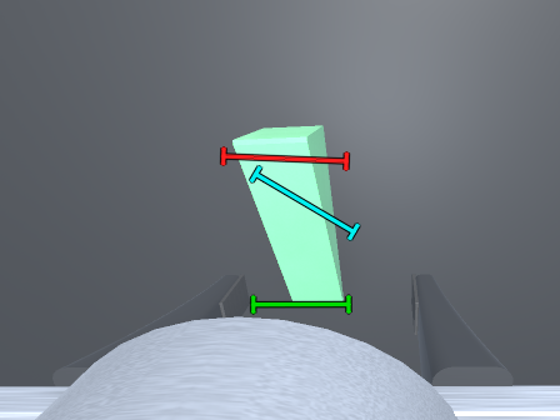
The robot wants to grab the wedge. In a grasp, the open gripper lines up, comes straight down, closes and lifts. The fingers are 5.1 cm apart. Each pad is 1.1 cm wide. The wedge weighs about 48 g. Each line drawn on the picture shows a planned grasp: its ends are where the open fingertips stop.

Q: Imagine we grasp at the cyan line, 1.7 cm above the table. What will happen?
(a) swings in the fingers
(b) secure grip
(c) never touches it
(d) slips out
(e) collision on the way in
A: e
